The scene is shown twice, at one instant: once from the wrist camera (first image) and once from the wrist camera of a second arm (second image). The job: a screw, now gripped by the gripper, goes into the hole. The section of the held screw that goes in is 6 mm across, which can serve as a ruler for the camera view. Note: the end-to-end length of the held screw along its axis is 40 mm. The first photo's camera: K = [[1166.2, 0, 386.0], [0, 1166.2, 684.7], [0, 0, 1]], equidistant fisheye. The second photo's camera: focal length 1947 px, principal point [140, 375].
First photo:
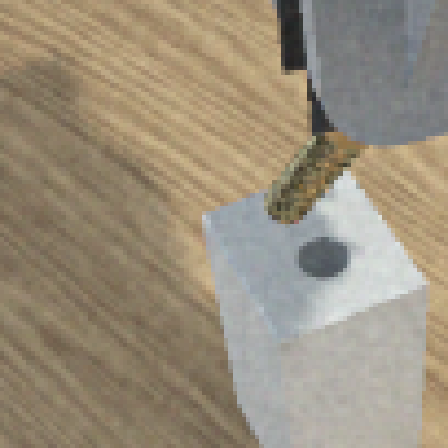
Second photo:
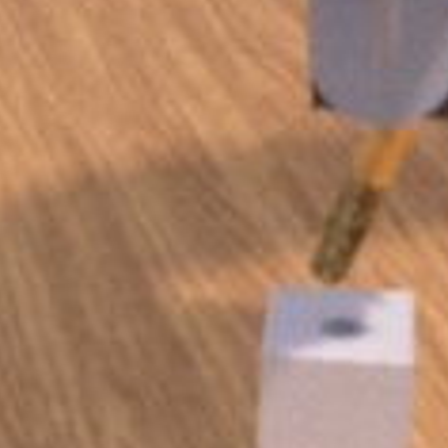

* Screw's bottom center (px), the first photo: [284, 205]
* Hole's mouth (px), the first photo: [323, 257]
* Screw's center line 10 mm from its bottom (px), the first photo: [313, 171]
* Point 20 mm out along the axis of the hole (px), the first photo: [316, 152]
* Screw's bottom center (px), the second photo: [327, 270]
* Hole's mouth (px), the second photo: [342, 327]
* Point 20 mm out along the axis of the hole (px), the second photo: [349, 195]
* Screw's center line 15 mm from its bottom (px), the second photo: [360, 199]
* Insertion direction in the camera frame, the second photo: [-0.01, 0.91, 0.42]
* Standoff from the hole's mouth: 6.5 mm
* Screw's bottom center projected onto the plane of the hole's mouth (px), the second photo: [325, 312]
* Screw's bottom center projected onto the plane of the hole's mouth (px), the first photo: [287, 238]
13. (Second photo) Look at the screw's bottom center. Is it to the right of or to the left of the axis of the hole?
Left
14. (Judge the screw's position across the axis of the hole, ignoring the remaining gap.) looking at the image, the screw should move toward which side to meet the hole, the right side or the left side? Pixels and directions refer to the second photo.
the right side
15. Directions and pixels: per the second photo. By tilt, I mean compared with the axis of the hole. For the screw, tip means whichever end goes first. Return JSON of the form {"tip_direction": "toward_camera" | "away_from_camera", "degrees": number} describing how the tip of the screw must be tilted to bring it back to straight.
{"tip_direction": "toward_camera", "degrees": 24}
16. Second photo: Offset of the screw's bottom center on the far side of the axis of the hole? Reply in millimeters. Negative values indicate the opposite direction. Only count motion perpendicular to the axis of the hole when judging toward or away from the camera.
5.4
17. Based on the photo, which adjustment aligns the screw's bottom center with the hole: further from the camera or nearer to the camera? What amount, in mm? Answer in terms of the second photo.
5.4 mm nearer
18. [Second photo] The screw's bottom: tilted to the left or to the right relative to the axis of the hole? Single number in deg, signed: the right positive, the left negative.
-16
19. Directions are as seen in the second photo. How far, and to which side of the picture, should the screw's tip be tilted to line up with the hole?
16° to the right
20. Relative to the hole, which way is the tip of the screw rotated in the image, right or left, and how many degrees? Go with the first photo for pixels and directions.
Left, 24 degrees
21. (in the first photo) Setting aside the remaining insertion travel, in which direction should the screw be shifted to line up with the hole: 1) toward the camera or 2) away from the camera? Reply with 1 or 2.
1
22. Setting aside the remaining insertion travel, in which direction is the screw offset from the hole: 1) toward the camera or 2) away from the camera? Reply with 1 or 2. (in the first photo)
2
